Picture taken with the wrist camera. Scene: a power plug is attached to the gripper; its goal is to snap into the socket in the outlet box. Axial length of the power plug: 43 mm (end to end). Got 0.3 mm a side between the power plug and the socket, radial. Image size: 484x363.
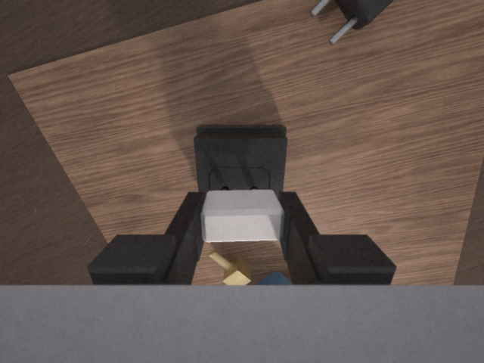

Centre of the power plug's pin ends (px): (239, 191)
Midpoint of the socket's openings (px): (239, 189)
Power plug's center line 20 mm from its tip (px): (240, 205)
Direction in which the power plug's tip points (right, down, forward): [-0.05, -0.33, 0.94]
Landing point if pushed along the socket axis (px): (239, 189)

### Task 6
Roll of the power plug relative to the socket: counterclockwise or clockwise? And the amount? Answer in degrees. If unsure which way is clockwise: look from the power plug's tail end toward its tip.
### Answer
0 deg

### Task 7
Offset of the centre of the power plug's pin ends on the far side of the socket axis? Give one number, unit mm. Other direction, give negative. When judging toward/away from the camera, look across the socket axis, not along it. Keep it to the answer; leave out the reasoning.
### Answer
0

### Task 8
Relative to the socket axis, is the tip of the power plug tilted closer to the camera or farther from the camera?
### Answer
Farther

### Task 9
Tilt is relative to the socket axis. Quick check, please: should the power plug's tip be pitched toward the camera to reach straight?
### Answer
Yes

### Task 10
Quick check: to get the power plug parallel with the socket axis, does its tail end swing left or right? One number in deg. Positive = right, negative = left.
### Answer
-4

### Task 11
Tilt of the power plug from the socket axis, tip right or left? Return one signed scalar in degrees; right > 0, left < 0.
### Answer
-4
